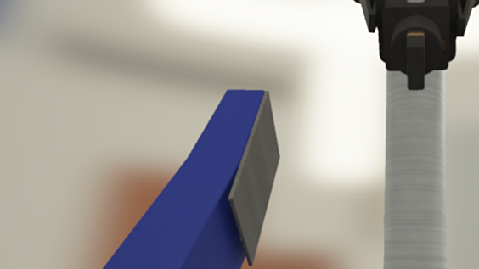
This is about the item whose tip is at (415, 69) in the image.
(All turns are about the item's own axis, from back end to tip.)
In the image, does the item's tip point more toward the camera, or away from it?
Toward
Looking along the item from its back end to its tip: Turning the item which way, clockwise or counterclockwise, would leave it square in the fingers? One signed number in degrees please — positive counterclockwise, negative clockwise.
4
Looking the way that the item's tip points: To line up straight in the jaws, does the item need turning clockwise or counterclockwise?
Counterclockwise
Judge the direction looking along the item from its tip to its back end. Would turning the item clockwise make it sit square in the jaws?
Yes
